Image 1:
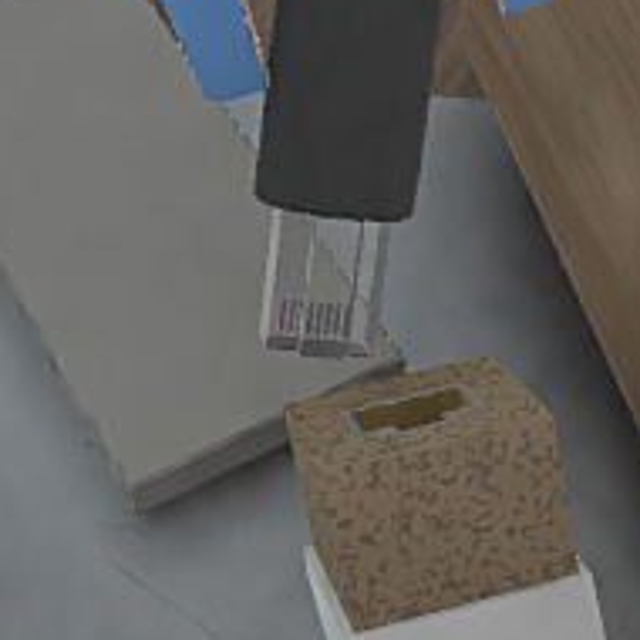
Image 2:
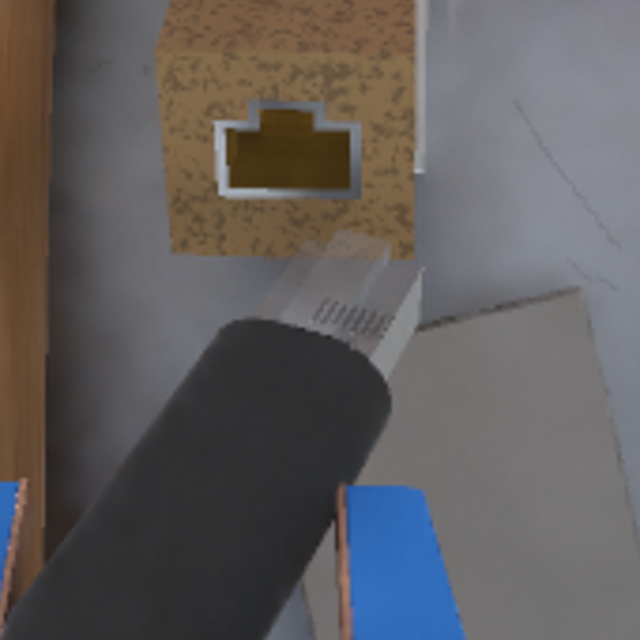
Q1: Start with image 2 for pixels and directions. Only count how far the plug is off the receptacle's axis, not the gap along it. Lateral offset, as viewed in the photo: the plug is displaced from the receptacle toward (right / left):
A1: Right

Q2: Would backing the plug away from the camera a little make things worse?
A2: Yes

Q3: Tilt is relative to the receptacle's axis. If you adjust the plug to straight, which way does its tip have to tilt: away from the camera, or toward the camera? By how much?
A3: Away from the camera, 2.2 degrees

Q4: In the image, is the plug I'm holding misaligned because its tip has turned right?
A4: Yes

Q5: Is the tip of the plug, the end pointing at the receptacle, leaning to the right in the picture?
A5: Yes

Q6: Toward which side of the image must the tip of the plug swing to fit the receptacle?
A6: Left
